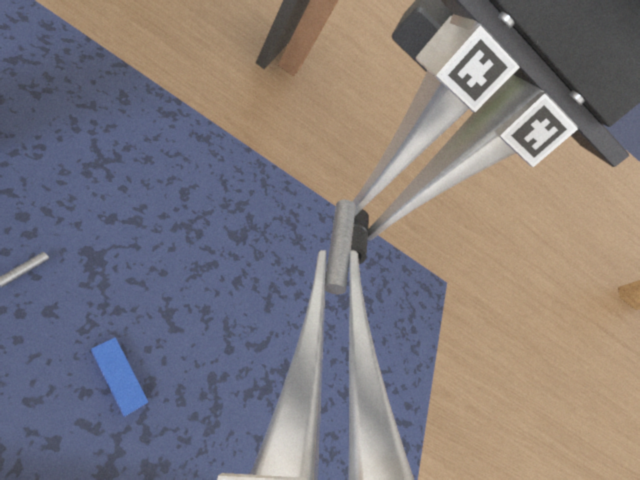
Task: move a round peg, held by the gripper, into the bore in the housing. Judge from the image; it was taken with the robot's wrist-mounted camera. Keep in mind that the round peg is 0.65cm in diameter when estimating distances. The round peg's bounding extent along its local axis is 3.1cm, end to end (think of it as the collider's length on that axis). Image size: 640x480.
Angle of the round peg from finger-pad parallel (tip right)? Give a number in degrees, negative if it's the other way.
5

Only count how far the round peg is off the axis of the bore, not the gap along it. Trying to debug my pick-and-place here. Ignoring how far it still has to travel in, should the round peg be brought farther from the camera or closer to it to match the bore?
Farther

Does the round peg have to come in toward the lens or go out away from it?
out

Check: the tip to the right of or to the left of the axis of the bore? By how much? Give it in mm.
left, 4.5 mm

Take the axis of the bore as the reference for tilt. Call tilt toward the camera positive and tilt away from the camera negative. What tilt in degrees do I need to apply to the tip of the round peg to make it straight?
-12°

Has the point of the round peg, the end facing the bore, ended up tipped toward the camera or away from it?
Toward the camera
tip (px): [345, 205]
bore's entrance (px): [352, 256]
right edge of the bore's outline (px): [361, 257]
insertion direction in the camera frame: [0.13, -0.70, 0.70]
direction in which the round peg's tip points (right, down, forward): [0.14, -0.83, 0.53]
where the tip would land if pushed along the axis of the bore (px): [346, 200]
